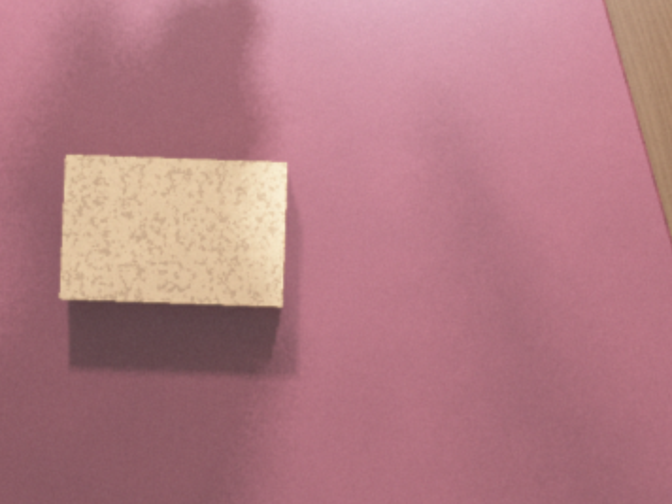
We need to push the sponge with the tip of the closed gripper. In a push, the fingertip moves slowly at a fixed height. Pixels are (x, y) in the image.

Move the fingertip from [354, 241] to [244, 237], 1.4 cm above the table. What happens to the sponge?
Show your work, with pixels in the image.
In the image, it goes mostly left.
The center of mass is at [175, 232].
The push's line passes through the center of mass.
Pushing left, through the center of mass, slides it with almost no turn.
Answer: It slides along with almost no turn.
